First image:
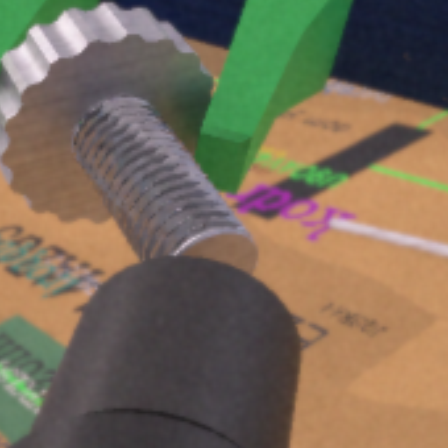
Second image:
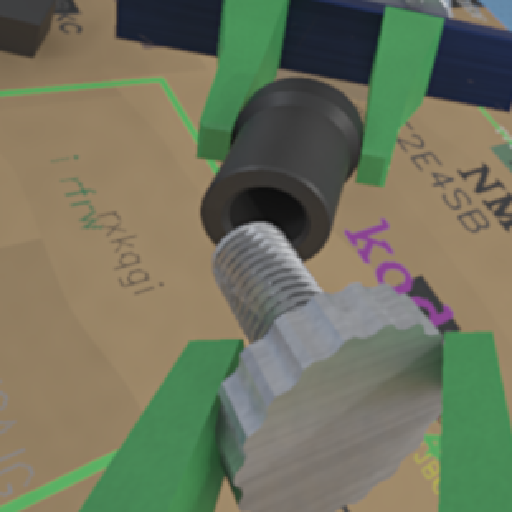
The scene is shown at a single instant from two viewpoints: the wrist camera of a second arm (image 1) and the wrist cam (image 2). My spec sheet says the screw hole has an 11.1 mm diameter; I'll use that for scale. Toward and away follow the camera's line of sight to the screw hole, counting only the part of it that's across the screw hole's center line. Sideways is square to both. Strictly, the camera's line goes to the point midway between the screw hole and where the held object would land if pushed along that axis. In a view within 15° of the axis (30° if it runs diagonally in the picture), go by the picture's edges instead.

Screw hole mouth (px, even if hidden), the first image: (191, 345)
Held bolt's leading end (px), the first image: (212, 273)
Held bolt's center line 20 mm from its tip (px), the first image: (131, 155)
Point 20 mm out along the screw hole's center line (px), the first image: (227, 218)
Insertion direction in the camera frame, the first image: [-0.01, 0.44, -0.90]
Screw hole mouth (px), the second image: (266, 221)
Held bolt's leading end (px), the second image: (247, 253)
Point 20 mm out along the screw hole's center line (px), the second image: (222, 328)
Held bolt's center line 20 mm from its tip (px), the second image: (308, 351)
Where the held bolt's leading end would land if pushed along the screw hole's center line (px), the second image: (264, 213)
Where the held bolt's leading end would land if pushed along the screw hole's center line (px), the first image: (195, 332)
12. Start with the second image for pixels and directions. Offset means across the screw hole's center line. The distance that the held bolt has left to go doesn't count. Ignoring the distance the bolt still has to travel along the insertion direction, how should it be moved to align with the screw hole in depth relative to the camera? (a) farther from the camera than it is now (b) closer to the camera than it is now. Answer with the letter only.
a
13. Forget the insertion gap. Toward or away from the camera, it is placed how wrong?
Too much toward the camera
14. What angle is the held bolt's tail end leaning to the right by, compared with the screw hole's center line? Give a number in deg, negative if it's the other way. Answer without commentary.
31
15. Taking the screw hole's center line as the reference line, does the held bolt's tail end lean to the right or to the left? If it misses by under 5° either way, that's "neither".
Right
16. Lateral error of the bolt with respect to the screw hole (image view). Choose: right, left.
Left
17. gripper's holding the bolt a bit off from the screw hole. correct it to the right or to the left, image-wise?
to the right
